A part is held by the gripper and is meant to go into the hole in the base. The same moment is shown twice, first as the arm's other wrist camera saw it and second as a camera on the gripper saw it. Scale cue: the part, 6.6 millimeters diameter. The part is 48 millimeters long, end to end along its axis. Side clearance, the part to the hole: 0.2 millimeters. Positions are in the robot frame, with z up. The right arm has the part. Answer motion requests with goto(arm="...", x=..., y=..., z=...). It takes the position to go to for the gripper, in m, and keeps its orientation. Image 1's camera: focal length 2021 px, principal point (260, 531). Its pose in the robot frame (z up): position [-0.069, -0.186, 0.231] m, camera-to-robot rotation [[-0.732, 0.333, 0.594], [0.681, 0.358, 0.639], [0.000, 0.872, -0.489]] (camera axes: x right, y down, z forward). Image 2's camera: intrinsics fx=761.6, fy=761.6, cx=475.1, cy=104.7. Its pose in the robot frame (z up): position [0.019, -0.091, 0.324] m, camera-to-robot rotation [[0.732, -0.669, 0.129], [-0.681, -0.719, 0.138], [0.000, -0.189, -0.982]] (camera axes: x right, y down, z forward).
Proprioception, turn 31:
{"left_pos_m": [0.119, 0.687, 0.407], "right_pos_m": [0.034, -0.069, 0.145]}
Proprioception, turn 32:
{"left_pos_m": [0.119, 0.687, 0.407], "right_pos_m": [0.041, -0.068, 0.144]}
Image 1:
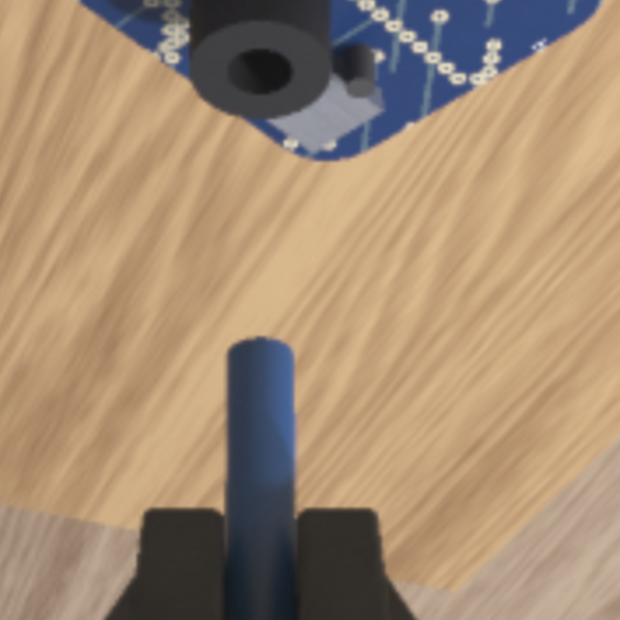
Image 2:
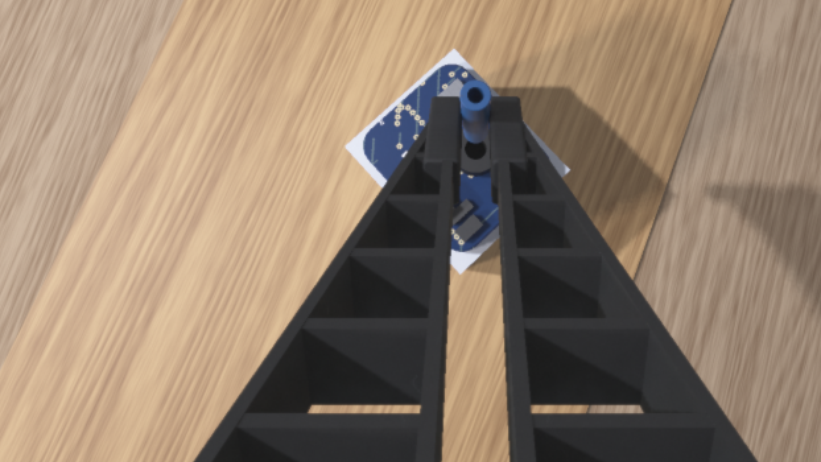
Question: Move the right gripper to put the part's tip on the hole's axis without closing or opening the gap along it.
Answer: goto(arm="right", x=0.041, y=-0.068, z=0.144)
